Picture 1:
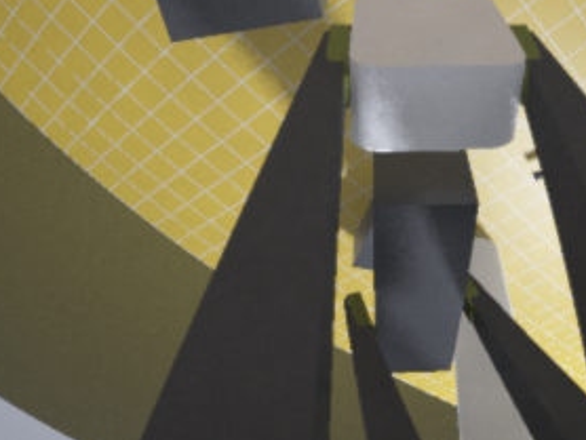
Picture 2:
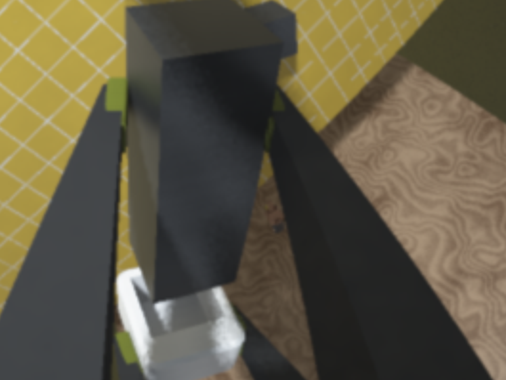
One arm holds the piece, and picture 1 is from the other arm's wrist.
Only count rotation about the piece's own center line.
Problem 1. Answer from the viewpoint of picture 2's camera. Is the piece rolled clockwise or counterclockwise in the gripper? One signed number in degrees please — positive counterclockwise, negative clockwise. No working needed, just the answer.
17

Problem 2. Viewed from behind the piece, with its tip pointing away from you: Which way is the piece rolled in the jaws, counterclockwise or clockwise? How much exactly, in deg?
Counterclockwise, 17 degrees

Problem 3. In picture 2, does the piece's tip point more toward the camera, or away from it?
Away
